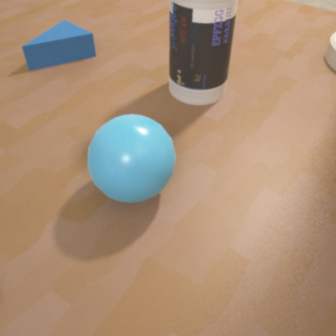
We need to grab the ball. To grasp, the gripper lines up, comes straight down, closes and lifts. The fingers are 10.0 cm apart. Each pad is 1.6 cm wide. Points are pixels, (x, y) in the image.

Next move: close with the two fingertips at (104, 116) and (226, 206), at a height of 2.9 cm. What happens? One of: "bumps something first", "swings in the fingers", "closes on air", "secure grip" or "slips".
secure grip
